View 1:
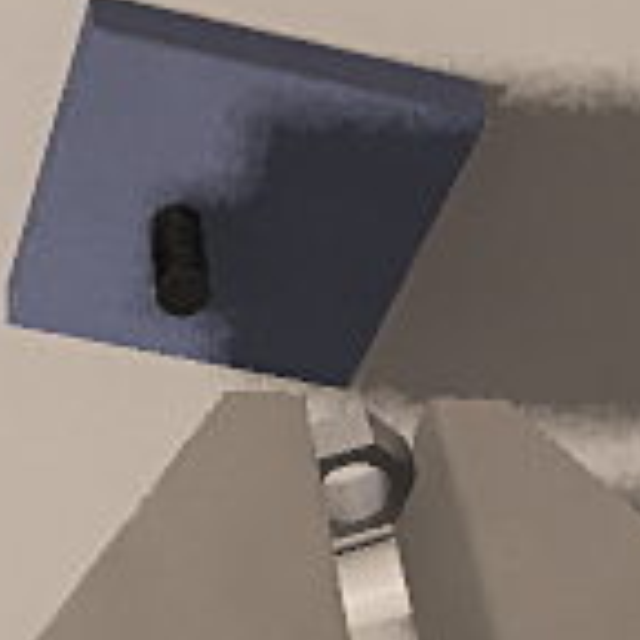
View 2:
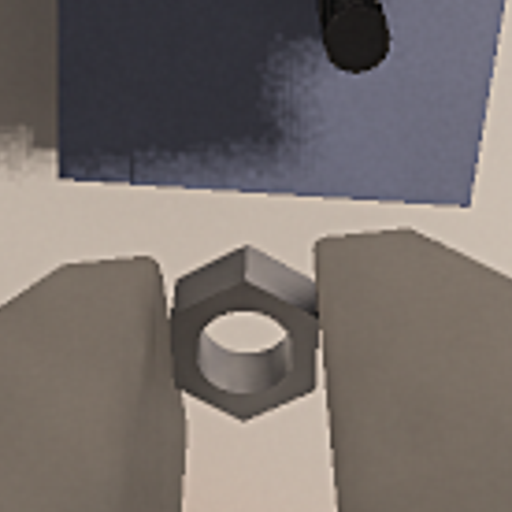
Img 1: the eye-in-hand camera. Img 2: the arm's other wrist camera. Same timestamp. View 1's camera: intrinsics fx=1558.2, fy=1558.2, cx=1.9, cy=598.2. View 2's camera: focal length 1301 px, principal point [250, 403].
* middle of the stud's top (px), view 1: [183, 295]
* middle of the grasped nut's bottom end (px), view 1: [342, 454]
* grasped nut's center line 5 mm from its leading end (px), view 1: [352, 492]
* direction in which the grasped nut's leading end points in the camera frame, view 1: [-0.02, -0.71, 0.71]
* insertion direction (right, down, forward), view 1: [0.01, -0.74, 0.67]
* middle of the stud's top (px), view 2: [357, 41]
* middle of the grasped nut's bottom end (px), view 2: [246, 313]
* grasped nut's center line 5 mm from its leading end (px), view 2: [244, 352]
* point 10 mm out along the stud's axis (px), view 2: [365, 77]
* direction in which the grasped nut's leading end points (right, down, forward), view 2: [0.03, -0.57, 0.82]
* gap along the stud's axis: 33 mm
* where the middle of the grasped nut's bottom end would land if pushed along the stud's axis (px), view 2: [247, 144]
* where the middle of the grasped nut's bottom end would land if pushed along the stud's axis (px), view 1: [297, 234]
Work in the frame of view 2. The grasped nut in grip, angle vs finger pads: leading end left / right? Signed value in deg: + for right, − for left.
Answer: 2
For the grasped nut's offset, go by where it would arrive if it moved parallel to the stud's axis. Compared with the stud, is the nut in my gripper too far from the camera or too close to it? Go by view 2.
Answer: It's too far from the camera.
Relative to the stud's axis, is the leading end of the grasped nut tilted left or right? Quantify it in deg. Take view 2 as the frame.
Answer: right, 2°
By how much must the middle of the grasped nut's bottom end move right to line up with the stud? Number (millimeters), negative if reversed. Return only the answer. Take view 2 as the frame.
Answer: 11
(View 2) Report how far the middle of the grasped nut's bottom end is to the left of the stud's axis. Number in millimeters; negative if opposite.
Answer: 11
